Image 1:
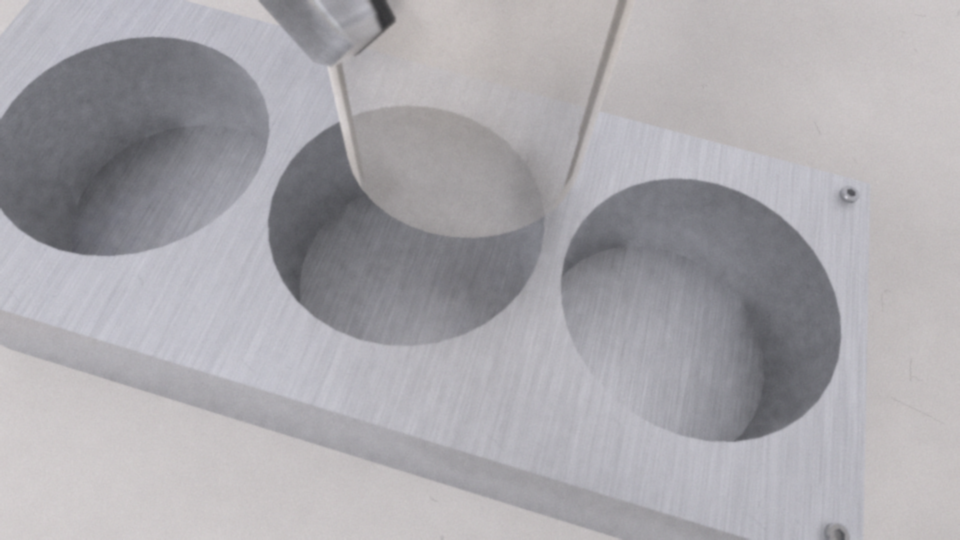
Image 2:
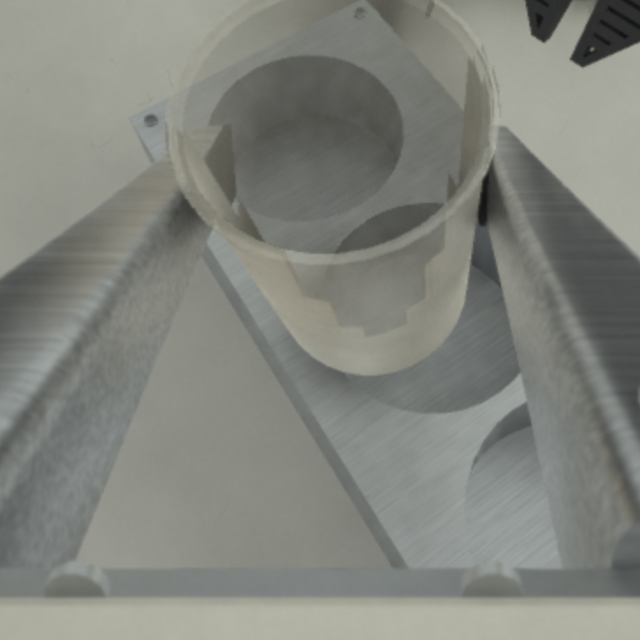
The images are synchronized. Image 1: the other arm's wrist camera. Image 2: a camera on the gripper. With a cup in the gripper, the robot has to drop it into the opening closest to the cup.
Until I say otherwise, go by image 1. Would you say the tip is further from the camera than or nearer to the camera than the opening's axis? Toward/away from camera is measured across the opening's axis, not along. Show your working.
Image 1: tip at (466, 139), opening at (408, 214)
Image 2: tip at (371, 279), opening at (430, 301)
Let g be the gap along the axis, d the offset away from image 1's camera, and s the offset to the right in image 1
s ≈ 13.1 mm
In image 1 it looks 15.6 mm out along the axis: 0.5 g + 0.86 d - 0.08 s = 15.6
In image 2 it looks 4.0 mm out along the axis: 0.37 g - 0.8 d + 0.48 s = 4.0
Solving: g = 15.8 mm, d = 10.2 mm
Answer: Further
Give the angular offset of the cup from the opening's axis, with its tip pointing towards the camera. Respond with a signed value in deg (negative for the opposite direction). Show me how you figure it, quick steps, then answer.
Tip at (466, 139)
30 mm back along its center line: (471, 24)
If it were straight, that would be at (473, 35)
The difference has a component of 11.5 px further from the camera
At about 4.22 px/mm, that's 11.5 / 4.22 = 2.7 mm
Its back end leans asin(2.7 / 30) = 5° that way, so its tip points nearer to the camera
Answer: 5
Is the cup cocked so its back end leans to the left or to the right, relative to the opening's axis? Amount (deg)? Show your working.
Tip at (466, 139)
30 mm back along its center line: (471, 24)
If it were straight, that would be at (473, 35)
The difference has a component of 0.9 px to the left
At about 5.63 px/mm, that's 0.9 / 5.63 = 0.2 mm
Its back end leans asin(0.2 / 30) = 0° that way
Answer: 0°
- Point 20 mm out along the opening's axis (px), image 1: (404, 166)
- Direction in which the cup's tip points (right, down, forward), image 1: [-0.05, 0.50, 0.86]
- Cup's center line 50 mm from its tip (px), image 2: (354, 204)
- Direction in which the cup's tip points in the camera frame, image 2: [0.05, 0.45, 0.89]
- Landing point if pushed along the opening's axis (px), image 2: (372, 301)
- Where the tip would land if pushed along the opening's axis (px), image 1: (463, 178)
